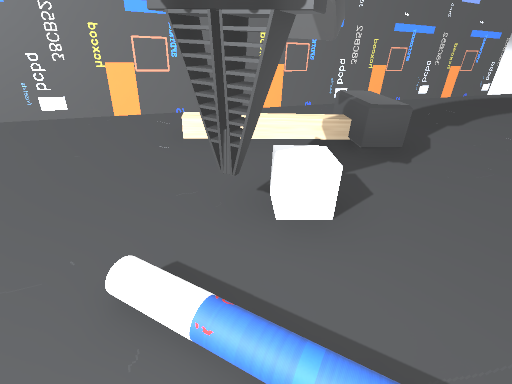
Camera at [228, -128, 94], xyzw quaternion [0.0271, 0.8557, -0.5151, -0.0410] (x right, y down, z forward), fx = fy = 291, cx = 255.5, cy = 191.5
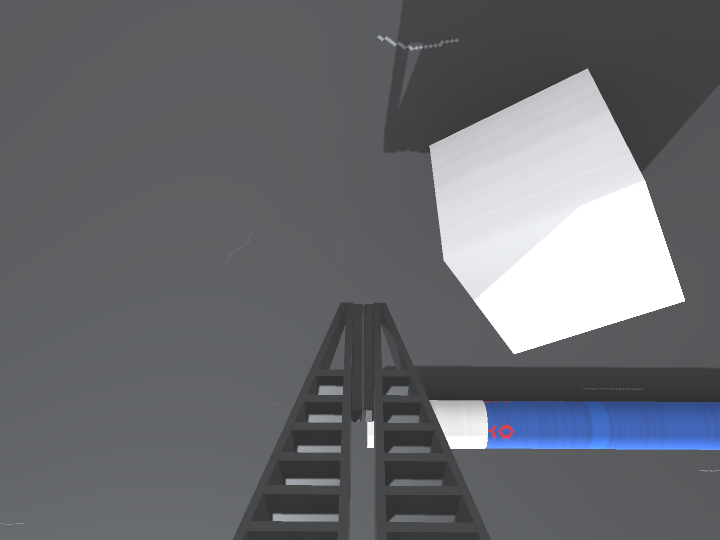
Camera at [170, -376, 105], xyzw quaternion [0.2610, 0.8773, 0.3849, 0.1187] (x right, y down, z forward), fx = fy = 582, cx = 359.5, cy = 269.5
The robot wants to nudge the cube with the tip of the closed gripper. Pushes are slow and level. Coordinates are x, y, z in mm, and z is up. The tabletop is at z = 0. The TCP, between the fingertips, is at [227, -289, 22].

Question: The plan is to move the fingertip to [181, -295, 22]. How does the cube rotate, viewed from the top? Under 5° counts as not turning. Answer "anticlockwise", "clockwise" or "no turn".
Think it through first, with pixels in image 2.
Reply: The push goes from [363, 310] to [547, 210].
In image 2, it goes mostly right.
The center of mass is at [549, 218]. Projected to the push's height, it's at [554, 235].
The push's line passes above the center of mass.
Pushing right, above the center of mass, turns it clockwise.
Answer: clockwise
